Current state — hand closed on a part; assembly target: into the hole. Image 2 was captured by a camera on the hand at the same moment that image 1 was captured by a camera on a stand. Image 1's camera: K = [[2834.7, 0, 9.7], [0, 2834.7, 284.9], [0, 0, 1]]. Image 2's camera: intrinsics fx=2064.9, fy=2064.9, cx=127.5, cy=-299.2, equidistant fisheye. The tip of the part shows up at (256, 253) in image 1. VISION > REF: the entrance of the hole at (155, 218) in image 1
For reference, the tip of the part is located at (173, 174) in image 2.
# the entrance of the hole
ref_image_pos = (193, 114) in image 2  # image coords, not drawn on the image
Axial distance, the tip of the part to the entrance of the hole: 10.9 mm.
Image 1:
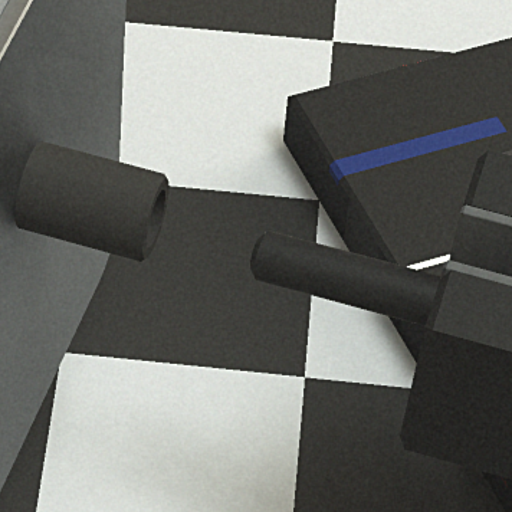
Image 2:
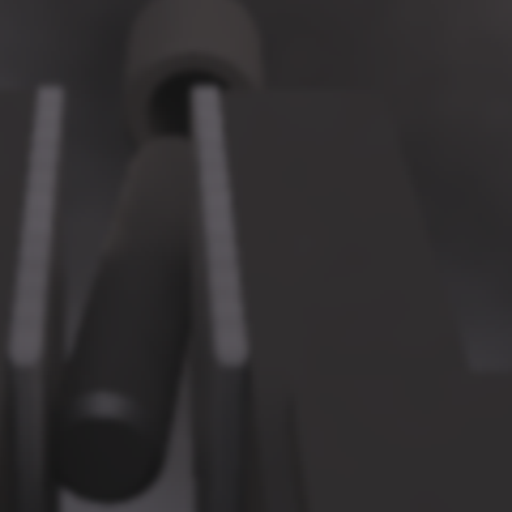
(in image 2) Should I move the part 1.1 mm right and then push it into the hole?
Not yet. Swing the part's back end 3.5 degrees right and 4.1 degrees to the far side, pivoting on its tip. Then make that move, and push it straight in.
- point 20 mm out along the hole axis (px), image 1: (348, 270)
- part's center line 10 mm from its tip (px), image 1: (352, 279)
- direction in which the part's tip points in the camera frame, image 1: [-0.91, -0.26, 0.32]
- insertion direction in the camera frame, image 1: [-0.94, -0.26, 0.23]
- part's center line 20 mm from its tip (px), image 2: (143, 294)
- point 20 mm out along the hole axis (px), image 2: (192, 237)
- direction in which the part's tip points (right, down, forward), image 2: [0.09, -0.07, 0.99]
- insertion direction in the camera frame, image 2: [0.03, -0.14, 0.99]
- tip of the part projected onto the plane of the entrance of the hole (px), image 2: (175, 112)
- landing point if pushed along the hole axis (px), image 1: (152, 225)
